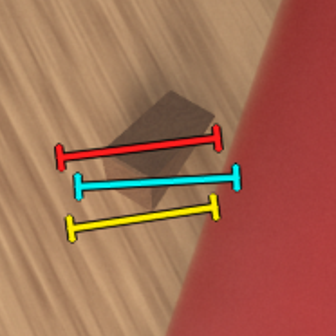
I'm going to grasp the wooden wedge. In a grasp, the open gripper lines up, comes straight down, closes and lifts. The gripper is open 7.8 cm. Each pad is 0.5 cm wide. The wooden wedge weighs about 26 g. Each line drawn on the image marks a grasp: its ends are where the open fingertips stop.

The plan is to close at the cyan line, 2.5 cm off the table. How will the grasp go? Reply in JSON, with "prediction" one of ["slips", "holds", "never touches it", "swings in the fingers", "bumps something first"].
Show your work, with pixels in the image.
Open fingertips: (78, 186) and (236, 177)
Way in: clear.
The fingers overlap it by 2.2 cm from their tips.
They meet a corner or a slope.
That's too steep for friction to hold.
Answer: {"prediction": "slips"}
